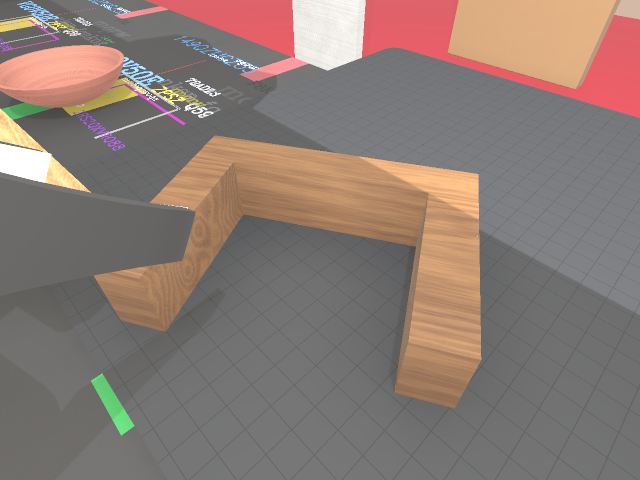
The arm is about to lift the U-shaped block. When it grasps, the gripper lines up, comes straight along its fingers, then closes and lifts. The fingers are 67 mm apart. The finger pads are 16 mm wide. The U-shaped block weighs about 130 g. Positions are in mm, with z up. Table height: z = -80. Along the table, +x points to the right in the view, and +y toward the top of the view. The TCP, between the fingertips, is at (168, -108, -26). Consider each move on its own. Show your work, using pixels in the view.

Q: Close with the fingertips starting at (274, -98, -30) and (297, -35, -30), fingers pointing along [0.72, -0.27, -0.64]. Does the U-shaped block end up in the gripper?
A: Open fingertips: (404, 190) and (431, 113)
Their height above the table: 50 mm
Way in: clear.
Between the pads: nothing. They close 14 mm to the side of it.
Answer: No

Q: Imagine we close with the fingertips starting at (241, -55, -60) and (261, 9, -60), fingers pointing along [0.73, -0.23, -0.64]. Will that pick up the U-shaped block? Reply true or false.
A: Open fingertips: (316, 189) and (349, 128)
Their height above the table: 20 mm
Way in: a finger hits the U-shaped block at (263, 157).
Answer: false

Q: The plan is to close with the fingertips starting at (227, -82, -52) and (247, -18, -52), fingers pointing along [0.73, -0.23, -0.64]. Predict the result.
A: Open fingertips: (284, 208) and (327, 136)
Their height above the table: 28 mm
Way in: clear.
The fingers overlap it by 18 mm from their tips.
Width at the pads: 21 mm
Once gripped, the pads press on it head-on.
Weight: about 130 g
Center of mass: (317, 225)
The pads can hold that.
Answer: It's held firmly, and lifts cleanly.

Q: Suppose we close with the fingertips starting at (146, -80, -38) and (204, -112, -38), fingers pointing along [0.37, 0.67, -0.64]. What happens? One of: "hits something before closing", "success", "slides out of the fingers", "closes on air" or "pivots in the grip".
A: Open fingertips: (90, 181) and (214, 232)
Their height above the table: 42 mm
Way in: clear.
Between the pads: nothing. They close 3 mm to the side of it.
Answer: closes on air

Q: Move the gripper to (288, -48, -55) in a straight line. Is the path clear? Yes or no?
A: Path of the gripper's tip: (107, 200) to (409, 171)
Height above the table: 54 mm to 25 mm
After 69 mm, a finger hits the U-shaped block at (219, 179).
Answer: No
